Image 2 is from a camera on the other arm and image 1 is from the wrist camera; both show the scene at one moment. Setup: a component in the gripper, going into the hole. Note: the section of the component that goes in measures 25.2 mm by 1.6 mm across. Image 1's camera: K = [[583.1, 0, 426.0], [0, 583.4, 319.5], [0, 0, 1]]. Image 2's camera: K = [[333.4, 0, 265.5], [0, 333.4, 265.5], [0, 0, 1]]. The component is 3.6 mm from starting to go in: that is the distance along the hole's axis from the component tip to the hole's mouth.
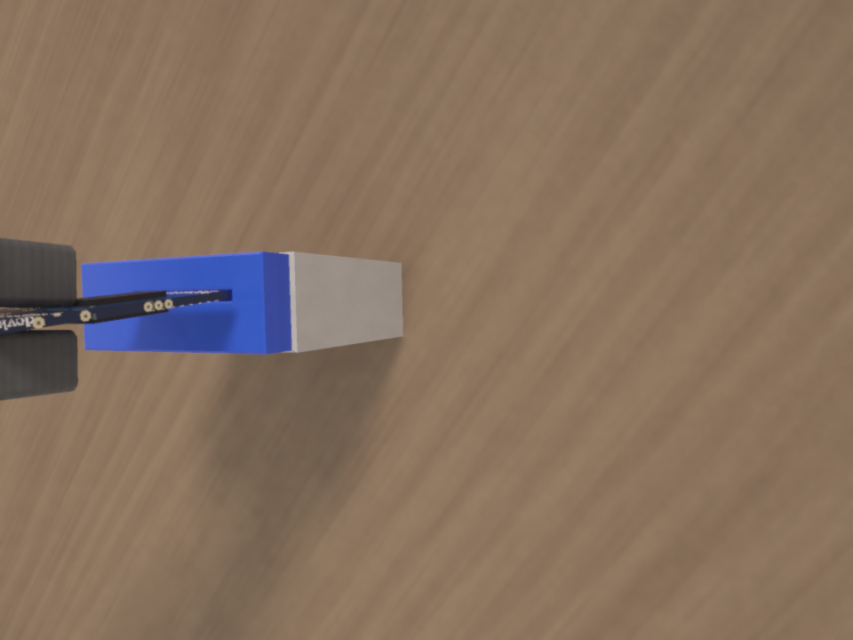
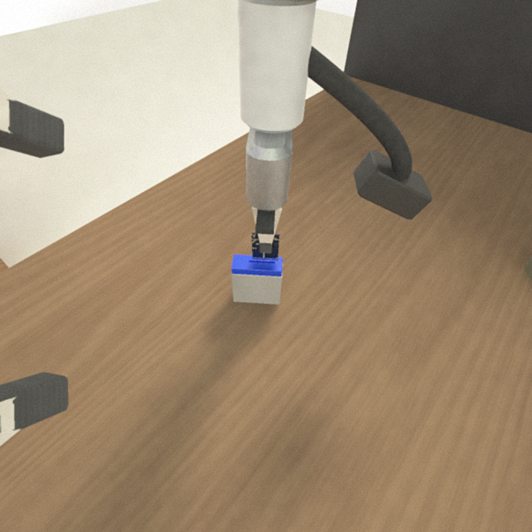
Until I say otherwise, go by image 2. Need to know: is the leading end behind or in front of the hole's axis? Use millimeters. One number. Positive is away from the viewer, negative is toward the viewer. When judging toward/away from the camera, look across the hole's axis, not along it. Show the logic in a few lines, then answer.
Image 2: leading end at [265, 259], hole at [261, 261]
Image 1: leading end at [177, 296], hole at [180, 296]
Let g be the gap along the axis, d the offset away from image 2's camera, and s the offset to the right in image 2
s ≈ 3.2 mm
In image 2 it looks 2.3 mm out along the axis: 0.66 g + 0.75 d - 0.01 s = 2.3
In image 1 it looks -0.1 mm across the axis (down is positive): -1.0 d - 0.05 s = -0.1
Solving: g = 3.6 mm, d = -0.1 mm
Answer: -0.1

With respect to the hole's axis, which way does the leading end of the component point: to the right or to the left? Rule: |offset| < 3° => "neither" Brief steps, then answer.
Leading end at [265, 259]
10 mm back along its center line: [265, 253]
If it were straight, that would be at [265, 252]
The difference has a component of 0.2 px to the left
At about 1.03 px/mm, that's 0.2 / 1.03 = 0.2 mm
Its rear end leans asin(0.2 / 10) = 1° that way, so its leading end points to the right
Answer: neither

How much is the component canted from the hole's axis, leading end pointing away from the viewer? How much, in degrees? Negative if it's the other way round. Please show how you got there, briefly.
If it were straight, the component would be seen about 41° from end-on
It's seen about 36° from end-on
Its rear end leans 41 - 36 = 5° toward the viewer, so its leading end points away from the viewer
Answer: 5

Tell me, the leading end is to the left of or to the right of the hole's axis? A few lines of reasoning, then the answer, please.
Leading end at [265, 259], hole at [261, 261]
Gap along the axis ≈ 3.6 mm
Pushed straight in, it lands at [265, 261]
Its miss has a component of 3.2 px to the right
Scale that way ≈ 1.0 px/mm
Offset = 3.2 / 1.0 = 3.2 mm
Answer: right
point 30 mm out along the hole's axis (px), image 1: [23, 297]
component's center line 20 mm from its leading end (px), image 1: [78, 309]
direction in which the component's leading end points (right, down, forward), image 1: [0.41, -0.14, 0.90]
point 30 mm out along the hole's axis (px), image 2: [262, 240]
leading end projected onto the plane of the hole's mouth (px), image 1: [192, 296]
